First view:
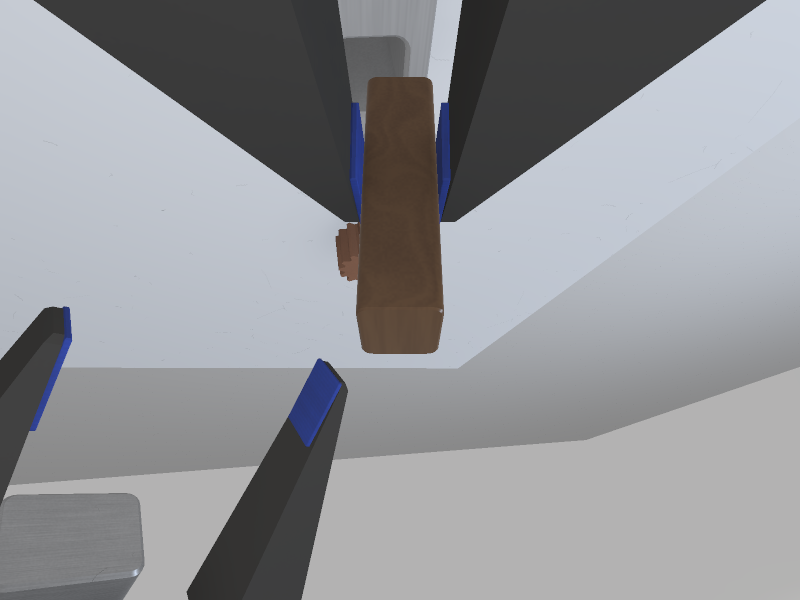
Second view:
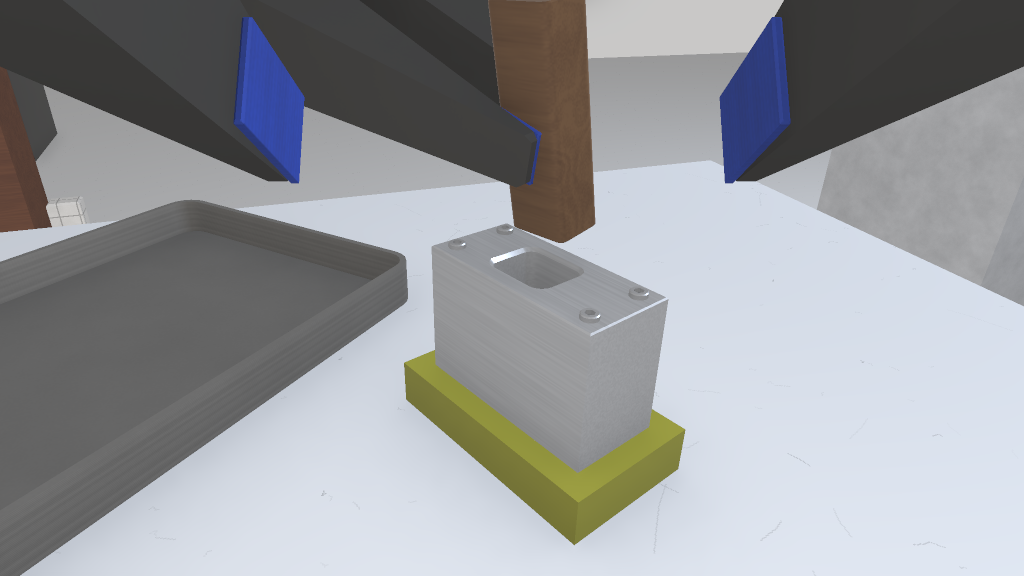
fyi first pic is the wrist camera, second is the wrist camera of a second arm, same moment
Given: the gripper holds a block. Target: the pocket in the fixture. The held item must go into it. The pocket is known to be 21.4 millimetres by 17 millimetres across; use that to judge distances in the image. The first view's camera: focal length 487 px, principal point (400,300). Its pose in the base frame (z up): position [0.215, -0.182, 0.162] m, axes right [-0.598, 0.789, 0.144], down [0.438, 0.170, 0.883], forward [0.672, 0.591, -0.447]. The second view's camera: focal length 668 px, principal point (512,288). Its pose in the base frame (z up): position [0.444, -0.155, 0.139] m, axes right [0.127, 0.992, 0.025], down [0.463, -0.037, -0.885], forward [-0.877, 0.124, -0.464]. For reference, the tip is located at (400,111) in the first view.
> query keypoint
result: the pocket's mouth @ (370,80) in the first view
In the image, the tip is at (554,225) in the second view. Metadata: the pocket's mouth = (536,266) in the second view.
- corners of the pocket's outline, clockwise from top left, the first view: (333,41), (407,38), (401,112), (338,115)
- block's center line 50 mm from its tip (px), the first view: (400,289)
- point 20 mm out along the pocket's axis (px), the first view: (380,138)
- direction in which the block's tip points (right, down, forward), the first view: [0.00, -0.87, 0.49]
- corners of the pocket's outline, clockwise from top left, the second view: (488,261), (532,246), (584,271), (540,289)
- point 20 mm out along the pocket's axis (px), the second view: (539,198)
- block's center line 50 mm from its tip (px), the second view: (539,37)
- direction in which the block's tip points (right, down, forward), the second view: [0.11, 0.84, 0.53]
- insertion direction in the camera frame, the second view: [-0.02, 0.89, 0.46]
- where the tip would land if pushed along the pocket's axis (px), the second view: (552,261)
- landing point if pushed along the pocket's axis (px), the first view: (393,80)
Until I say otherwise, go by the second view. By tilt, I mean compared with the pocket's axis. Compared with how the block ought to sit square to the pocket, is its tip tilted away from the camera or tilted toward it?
Away from the camera
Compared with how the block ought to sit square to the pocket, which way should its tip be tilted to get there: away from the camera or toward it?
Toward it
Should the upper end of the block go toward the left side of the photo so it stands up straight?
No
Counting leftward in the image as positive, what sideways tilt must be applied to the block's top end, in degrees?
-7°
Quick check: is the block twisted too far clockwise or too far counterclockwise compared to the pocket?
counterclockwise
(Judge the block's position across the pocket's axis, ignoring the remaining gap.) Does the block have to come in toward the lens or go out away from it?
in
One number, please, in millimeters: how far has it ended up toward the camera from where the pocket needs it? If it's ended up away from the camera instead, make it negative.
-4 mm
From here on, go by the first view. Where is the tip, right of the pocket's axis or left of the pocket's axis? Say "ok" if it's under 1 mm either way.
right
